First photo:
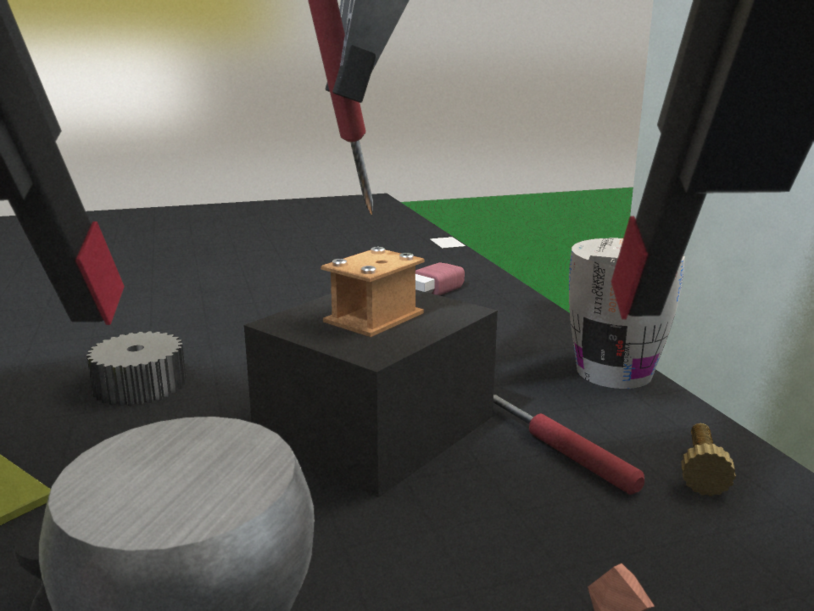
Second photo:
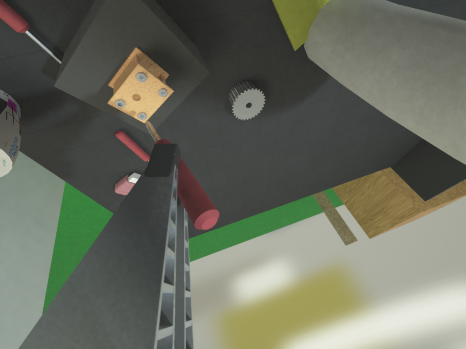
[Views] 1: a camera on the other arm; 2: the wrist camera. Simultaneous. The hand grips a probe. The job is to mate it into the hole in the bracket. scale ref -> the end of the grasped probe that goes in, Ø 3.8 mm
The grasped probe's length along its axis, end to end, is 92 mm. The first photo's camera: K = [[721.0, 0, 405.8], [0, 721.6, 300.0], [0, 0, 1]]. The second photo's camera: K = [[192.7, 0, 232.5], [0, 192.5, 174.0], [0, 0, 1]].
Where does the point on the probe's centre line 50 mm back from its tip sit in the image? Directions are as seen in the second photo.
[171, 161]
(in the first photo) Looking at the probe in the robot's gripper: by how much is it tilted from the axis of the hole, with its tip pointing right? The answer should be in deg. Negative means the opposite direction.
10.9
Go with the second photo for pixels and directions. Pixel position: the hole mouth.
[136, 97]
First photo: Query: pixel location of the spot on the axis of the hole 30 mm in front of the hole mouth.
[380, 191]
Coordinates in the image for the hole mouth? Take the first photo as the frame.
[381, 261]
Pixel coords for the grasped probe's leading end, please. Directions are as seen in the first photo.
[371, 214]
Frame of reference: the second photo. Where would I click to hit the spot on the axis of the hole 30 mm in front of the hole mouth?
[139, 125]
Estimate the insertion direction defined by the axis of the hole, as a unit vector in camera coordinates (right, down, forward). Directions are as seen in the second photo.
[-0.33, -0.78, 0.54]
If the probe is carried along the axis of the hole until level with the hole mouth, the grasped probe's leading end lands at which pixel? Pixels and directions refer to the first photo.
[372, 258]
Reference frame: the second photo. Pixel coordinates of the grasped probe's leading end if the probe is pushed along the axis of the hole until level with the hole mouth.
[143, 103]
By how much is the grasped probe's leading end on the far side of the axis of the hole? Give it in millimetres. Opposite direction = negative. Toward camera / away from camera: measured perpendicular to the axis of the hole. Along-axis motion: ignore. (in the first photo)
5
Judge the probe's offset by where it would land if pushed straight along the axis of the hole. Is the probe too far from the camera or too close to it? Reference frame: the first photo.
Too far from the camera, by 5 mm.
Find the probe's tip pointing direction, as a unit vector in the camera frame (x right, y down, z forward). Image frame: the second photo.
[-0.53, -0.58, 0.61]
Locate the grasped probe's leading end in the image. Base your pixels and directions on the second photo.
[146, 120]
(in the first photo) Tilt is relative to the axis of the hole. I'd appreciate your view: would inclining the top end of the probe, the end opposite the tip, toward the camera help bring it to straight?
No
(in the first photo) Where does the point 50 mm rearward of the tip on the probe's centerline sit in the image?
[345, 99]
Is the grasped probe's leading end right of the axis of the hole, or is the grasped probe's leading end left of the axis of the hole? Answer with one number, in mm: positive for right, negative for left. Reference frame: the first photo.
-4
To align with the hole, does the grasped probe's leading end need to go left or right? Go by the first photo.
Right
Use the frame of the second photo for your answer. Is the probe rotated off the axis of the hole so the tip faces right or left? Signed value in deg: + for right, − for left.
-10.1
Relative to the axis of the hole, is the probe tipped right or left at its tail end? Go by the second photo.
Right
